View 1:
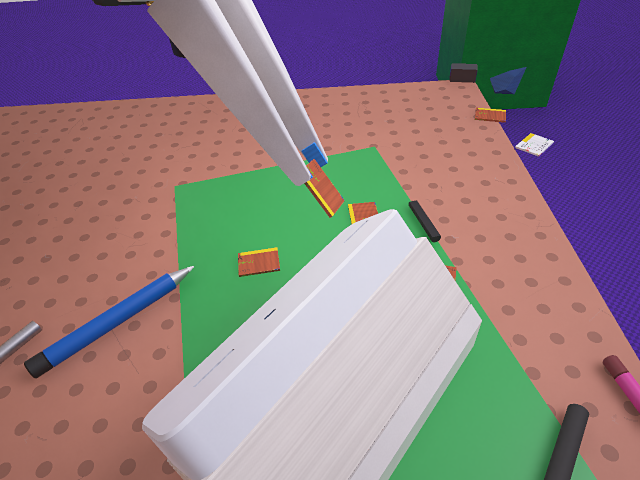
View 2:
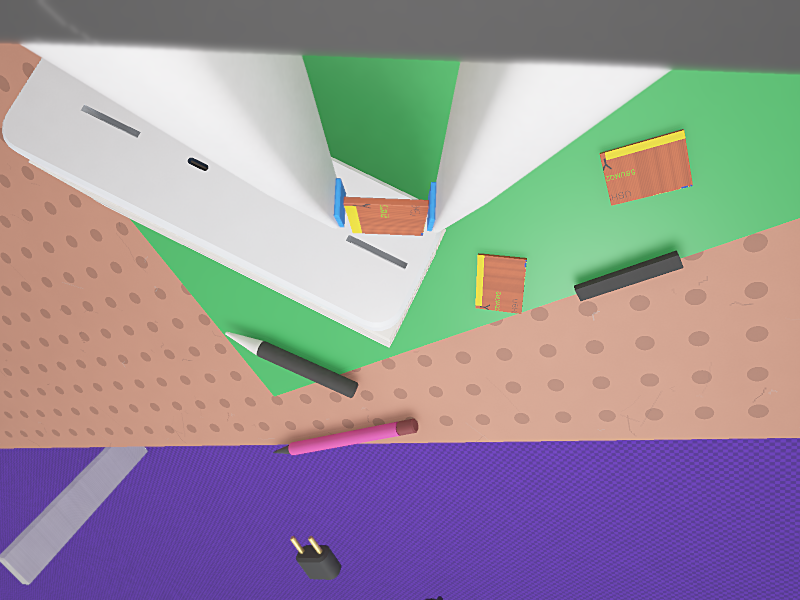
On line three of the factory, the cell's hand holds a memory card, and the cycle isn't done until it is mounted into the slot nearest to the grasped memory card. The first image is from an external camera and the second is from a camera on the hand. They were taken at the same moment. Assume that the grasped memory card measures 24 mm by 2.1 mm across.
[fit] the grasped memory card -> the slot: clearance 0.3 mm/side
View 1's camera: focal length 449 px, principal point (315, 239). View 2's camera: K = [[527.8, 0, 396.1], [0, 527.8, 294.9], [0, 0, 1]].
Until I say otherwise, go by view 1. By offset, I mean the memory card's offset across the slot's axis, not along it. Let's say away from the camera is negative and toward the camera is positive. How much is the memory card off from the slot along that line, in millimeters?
-5 mm
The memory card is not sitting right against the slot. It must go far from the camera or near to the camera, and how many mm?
Near to the camera, by 5 mm.
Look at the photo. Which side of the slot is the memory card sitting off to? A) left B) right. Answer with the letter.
A
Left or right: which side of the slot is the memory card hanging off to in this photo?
left
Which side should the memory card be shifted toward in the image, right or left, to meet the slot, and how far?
Right, 1 mm
